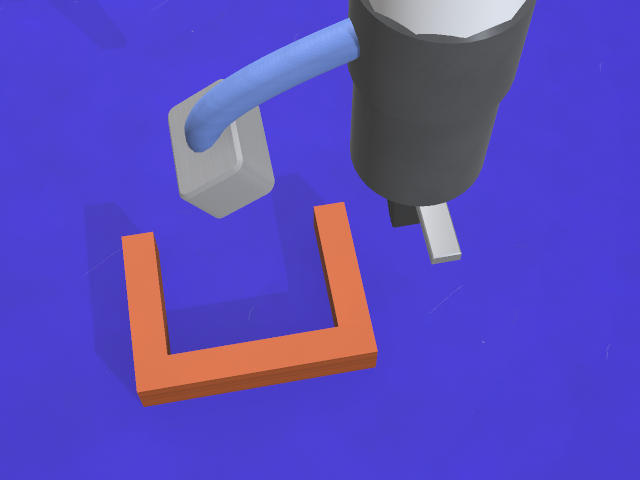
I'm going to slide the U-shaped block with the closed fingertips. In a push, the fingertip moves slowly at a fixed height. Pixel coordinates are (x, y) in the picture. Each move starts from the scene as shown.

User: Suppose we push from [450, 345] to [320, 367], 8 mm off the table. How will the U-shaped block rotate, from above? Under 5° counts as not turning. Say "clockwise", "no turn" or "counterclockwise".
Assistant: clockwise

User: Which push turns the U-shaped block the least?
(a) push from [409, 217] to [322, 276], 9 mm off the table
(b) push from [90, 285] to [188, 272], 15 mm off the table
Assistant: (a)

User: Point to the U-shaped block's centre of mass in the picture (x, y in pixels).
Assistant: [250, 321]

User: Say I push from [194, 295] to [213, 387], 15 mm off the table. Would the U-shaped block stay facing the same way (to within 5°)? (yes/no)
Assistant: no

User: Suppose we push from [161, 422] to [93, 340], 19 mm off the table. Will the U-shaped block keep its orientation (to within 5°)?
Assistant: No.

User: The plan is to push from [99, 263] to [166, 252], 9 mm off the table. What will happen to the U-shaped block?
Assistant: It slides, and turns clockwise by about 10° (seen from above).

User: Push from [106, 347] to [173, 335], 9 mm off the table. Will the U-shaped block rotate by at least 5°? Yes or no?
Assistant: No

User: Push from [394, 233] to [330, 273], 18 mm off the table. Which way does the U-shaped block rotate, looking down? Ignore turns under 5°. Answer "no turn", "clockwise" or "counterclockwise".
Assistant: no turn

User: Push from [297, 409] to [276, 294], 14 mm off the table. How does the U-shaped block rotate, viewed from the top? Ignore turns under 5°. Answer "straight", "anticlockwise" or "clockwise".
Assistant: anticlockwise

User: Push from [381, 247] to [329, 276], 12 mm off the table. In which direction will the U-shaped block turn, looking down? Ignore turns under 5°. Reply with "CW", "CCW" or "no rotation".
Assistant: no rotation
